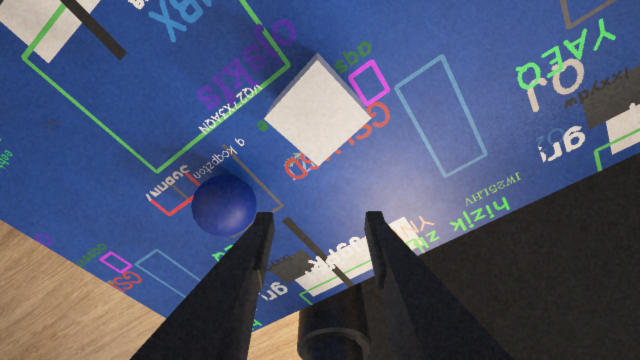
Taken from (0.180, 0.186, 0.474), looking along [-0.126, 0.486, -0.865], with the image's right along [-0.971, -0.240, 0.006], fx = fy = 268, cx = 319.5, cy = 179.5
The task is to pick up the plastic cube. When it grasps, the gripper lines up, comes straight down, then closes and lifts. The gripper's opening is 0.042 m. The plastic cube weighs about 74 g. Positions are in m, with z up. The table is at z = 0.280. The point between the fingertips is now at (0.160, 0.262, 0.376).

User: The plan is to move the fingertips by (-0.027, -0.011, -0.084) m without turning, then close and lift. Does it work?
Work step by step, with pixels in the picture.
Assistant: Open fingertips: (329, 143) and (387, 143)
Their height above the table: 0.012 m
Way in: a finger hits the plastic cube at (320, 155).
Answer: No
